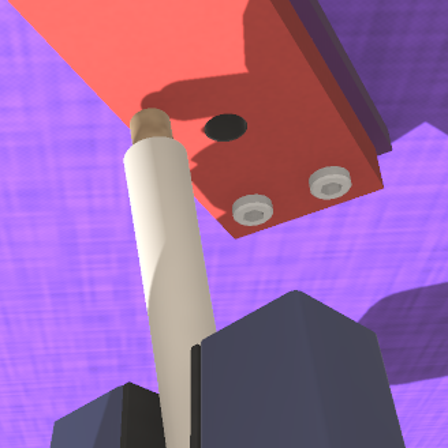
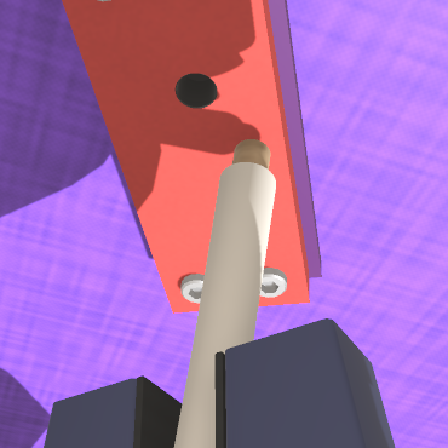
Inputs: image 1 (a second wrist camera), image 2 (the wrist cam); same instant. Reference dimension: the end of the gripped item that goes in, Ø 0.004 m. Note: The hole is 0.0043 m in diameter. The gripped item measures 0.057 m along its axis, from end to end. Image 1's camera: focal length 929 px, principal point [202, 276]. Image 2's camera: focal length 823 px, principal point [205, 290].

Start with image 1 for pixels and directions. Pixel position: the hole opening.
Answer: [225, 128]
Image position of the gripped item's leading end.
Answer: [149, 122]
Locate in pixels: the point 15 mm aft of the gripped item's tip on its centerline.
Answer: [169, 244]
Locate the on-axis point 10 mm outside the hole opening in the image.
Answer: [235, 207]
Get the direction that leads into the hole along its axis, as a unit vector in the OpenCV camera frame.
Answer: [-0.09, -0.86, 0.50]
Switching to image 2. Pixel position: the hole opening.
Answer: [196, 91]
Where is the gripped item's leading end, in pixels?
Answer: [252, 152]
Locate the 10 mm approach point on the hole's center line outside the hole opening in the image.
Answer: [189, 152]
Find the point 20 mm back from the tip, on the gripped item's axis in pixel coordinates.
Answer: [230, 295]
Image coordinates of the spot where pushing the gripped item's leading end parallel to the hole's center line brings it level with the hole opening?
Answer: [253, 139]
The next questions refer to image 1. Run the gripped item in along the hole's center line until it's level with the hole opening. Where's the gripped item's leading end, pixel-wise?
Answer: [148, 105]
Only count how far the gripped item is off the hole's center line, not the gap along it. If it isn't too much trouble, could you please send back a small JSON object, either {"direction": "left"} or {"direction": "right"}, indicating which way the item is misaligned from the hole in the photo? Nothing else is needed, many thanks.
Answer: {"direction": "left"}
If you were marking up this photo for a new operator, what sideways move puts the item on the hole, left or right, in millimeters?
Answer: Right, 7.5 mm
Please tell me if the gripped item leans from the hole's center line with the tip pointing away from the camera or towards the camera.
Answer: Away
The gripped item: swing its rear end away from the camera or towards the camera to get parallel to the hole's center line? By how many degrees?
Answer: 4° away
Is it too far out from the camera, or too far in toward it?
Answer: Too far in toward the camera, 4.7 mm.
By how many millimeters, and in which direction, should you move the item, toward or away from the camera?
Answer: 4.7 mm away from the camera
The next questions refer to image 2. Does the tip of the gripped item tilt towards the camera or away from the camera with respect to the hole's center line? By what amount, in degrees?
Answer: 3° towards
